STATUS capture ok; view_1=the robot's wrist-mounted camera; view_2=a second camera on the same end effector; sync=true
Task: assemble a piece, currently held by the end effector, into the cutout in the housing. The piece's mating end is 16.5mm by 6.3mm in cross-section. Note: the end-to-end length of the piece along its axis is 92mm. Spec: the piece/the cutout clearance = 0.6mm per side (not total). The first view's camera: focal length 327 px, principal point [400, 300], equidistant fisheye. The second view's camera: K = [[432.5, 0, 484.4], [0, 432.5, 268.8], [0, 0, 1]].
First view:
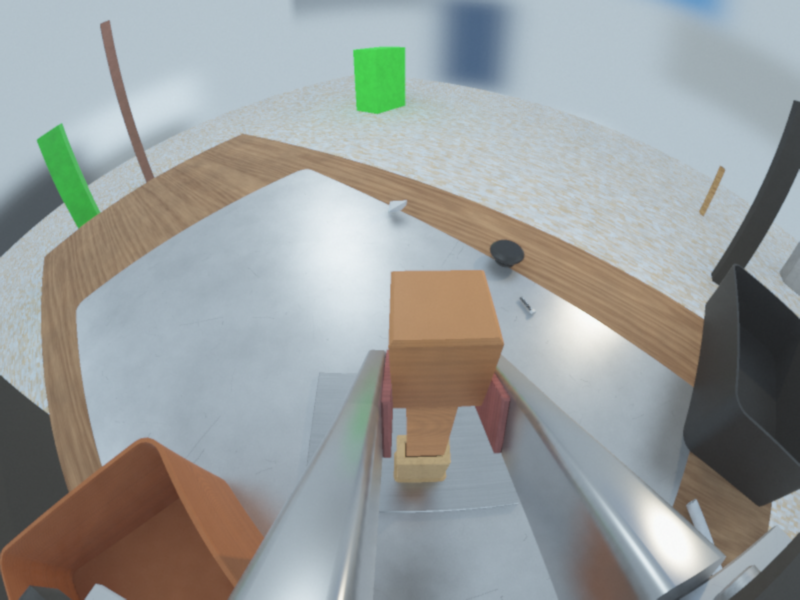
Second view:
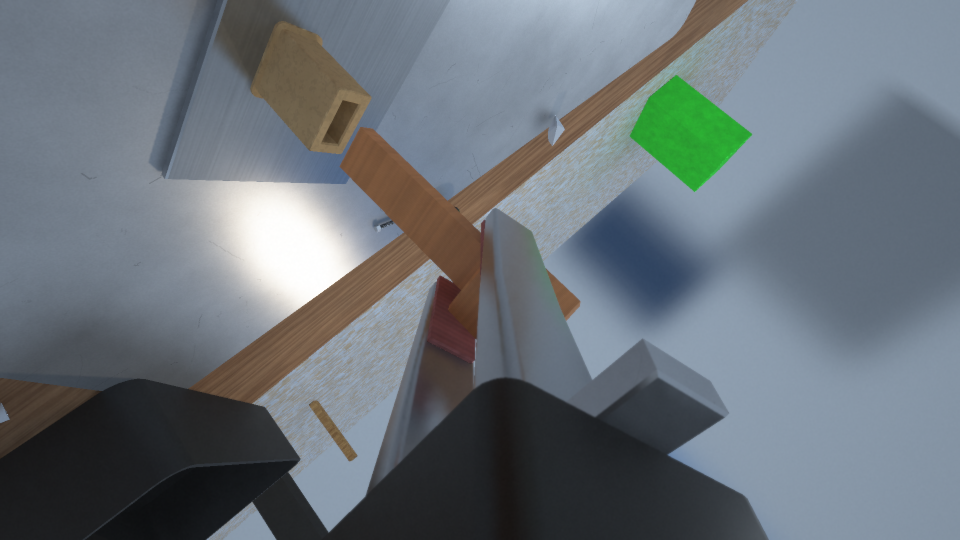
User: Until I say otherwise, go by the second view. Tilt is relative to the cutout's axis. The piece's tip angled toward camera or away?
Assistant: toward
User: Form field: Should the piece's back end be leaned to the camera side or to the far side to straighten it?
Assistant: The back end should be leaned 3° to the camera side.
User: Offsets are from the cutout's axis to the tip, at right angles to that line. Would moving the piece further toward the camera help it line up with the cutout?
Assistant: No
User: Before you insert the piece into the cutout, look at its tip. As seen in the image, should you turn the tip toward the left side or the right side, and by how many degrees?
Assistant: The right side, 2 degrees
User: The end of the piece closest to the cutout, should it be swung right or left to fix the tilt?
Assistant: It should be swung right.
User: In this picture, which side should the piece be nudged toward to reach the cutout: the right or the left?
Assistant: It should be nudged toward the right.
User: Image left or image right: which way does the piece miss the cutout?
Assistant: Image left
